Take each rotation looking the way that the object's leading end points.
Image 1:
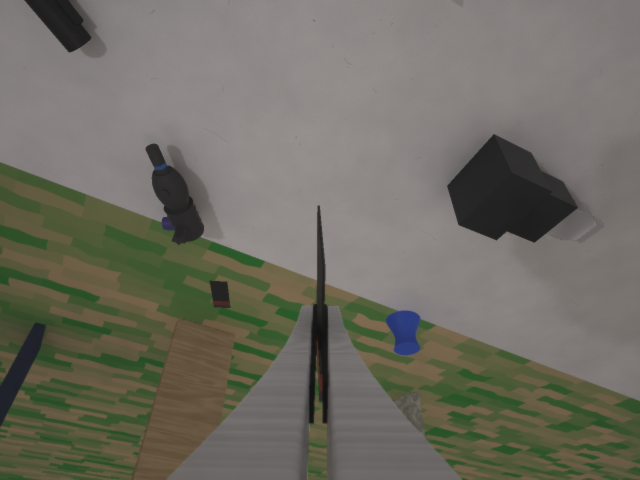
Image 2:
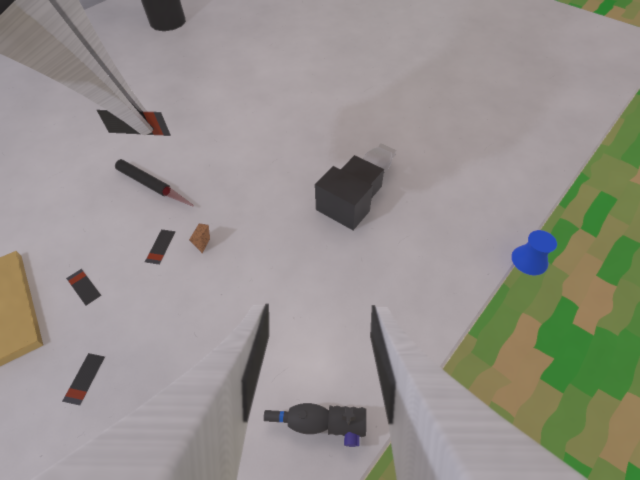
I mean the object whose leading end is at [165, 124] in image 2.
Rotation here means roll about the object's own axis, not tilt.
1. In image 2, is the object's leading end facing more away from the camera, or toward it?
toward

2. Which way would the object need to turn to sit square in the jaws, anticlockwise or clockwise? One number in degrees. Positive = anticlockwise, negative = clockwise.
-4

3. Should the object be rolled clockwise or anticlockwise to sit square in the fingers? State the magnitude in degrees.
4 deg clockwise
